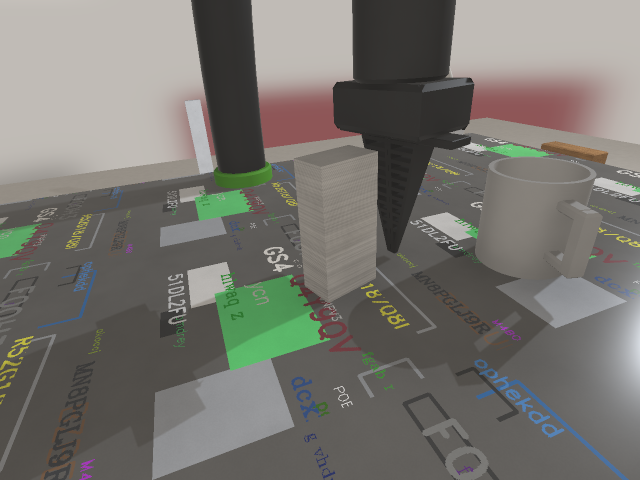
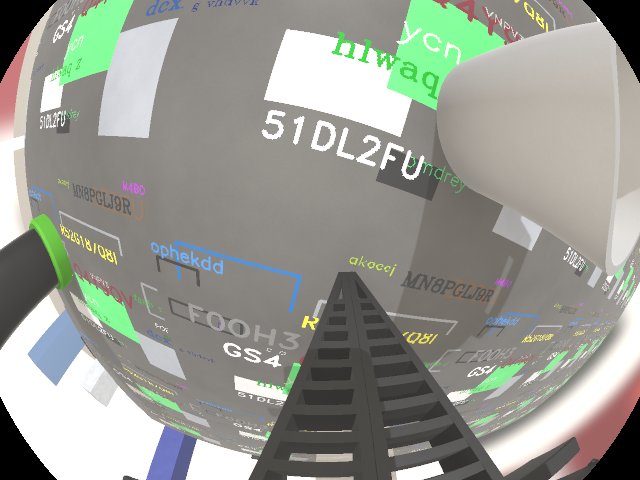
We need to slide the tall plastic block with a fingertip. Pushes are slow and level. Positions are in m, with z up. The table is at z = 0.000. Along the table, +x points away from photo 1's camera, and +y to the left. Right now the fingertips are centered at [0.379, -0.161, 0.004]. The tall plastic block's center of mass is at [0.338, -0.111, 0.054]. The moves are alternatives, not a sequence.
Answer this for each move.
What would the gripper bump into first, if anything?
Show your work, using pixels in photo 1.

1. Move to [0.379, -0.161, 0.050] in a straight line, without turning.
Path of the gripper's tip: [392, 251] to [394, 206]
Height above the table: 0.004 m to 0.050 m
Nothing is in the way.
Answer: Nothing

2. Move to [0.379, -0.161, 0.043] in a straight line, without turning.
Path of the gripper's tip: [392, 251] to [394, 212]
Height above the table: 0.004 m to 0.043 m
Nothing is in the way.
Answer: Nothing

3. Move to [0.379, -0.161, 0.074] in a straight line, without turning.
Path of the gripper's tip: [392, 251] to [395, 180]
Height above the table: 0.004 m to 0.074 m
Nothing is in the way.
Answer: Nothing
